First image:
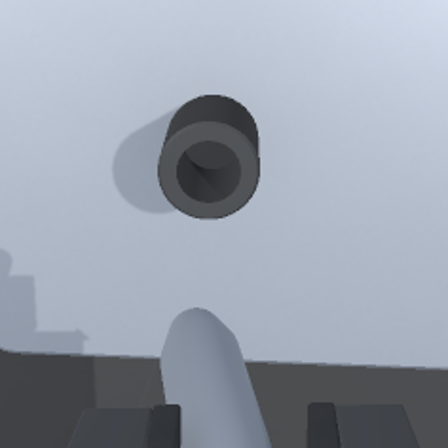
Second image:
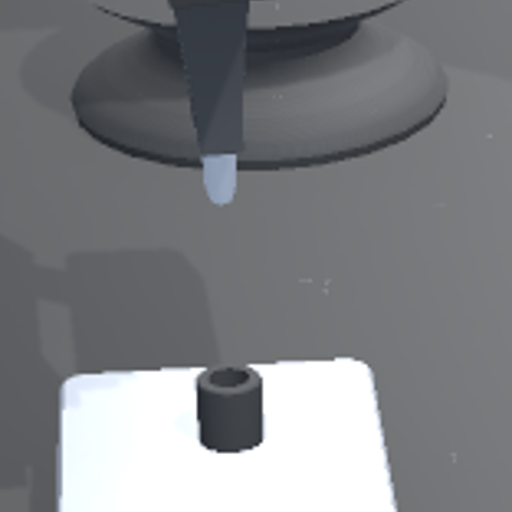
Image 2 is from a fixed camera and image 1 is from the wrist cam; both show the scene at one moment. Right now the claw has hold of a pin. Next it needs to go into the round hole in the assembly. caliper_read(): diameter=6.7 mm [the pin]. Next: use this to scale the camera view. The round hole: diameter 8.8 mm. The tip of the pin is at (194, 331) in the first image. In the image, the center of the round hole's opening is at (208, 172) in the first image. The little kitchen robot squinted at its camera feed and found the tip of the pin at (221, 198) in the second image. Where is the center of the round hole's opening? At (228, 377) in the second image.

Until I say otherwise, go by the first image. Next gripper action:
Tilt the pin's tail end 11 degrees left, pivoting on its tip. Then guide it straight in.

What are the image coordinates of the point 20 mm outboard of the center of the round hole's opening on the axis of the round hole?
(201, 234)

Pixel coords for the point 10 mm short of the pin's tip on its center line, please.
(210, 401)

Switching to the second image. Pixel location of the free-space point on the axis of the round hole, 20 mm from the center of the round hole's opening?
(224, 291)

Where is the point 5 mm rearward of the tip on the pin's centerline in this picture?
(220, 177)

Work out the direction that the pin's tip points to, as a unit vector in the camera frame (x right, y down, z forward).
[0.03, 0.77, 0.64]

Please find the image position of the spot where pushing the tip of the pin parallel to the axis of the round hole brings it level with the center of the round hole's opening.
(230, 378)

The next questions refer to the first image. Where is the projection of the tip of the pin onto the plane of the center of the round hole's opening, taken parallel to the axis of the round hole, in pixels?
(212, 169)

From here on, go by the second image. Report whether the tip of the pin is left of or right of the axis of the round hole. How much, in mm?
0 mm

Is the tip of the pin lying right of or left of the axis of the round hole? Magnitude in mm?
0 mm
